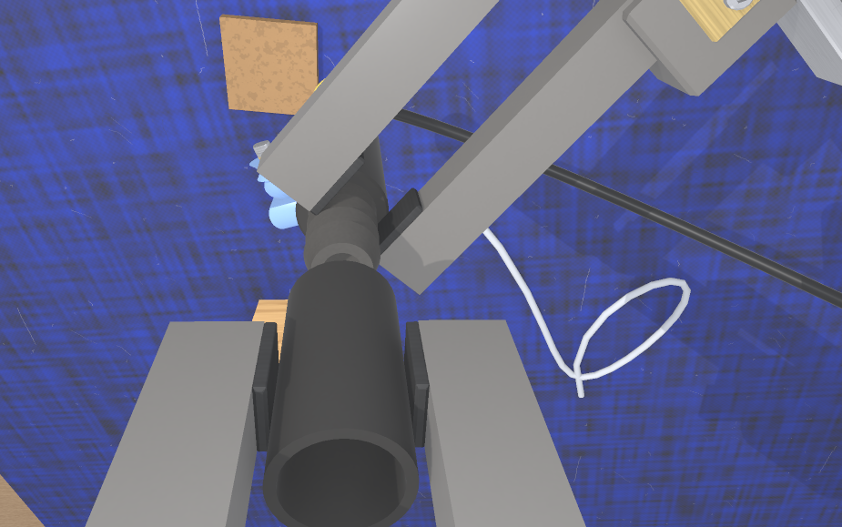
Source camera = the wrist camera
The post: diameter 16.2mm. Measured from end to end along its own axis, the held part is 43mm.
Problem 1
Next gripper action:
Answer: It's lined up and straight, so guide it straight on.
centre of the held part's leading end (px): (342, 307)
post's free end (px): (342, 270)
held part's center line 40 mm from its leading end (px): (341, 470)
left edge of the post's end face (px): (310, 270)
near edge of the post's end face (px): (342, 242)
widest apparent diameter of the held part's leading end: 109 px
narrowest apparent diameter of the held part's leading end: 91 px
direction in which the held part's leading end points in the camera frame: [-0.09, -0.48, 0.87]
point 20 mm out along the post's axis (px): (342, 326)
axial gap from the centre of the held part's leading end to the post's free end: 14 mm
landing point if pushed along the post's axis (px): (342, 269)
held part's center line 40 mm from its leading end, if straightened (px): (341, 470)
